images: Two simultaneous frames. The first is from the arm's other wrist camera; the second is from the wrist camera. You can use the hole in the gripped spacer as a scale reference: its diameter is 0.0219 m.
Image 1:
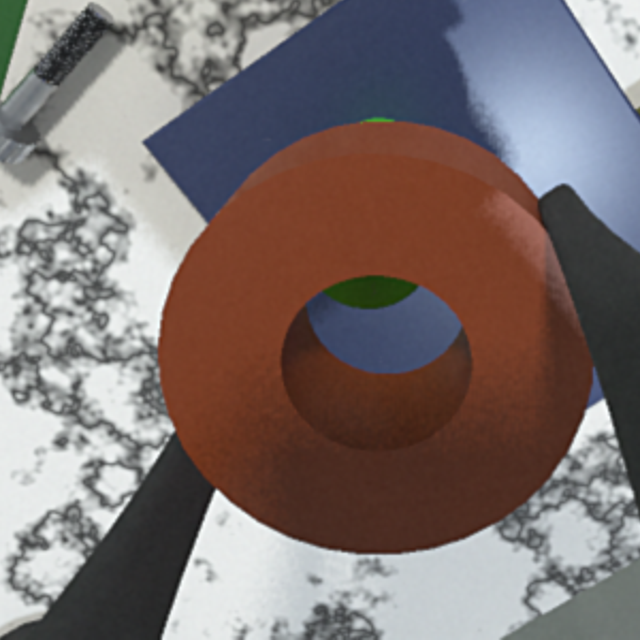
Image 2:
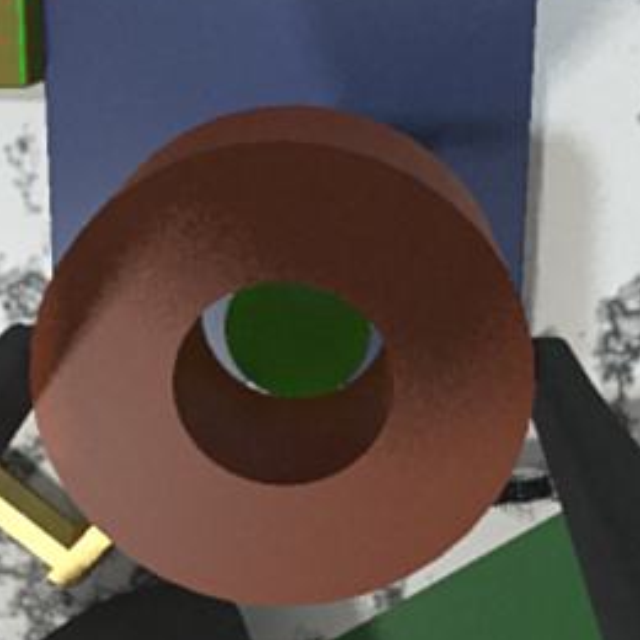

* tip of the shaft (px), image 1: (368, 249)
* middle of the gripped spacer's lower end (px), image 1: (386, 300)
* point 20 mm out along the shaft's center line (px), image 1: (361, 307)
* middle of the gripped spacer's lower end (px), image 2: (295, 312)
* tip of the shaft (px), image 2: (297, 330)
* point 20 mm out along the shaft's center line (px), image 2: (280, 403)
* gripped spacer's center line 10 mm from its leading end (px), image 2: (289, 349)
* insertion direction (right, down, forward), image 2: [0.02, -0.18, 0.98]
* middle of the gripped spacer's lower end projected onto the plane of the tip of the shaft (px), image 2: (300, 290)
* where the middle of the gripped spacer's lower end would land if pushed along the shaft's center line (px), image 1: (387, 278)
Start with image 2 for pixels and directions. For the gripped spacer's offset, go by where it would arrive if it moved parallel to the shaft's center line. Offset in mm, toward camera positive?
5 mm
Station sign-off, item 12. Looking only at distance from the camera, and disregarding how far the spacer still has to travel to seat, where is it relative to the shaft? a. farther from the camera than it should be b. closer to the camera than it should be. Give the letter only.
b
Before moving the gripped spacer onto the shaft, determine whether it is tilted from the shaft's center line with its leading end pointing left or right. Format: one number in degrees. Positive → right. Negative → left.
-2
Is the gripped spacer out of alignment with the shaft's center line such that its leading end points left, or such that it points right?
left
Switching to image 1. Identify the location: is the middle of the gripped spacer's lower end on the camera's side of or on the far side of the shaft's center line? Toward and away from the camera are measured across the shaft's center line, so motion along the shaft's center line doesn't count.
far side
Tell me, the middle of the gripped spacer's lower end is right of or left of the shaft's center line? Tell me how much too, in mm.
3 mm right
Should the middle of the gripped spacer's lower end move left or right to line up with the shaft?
left
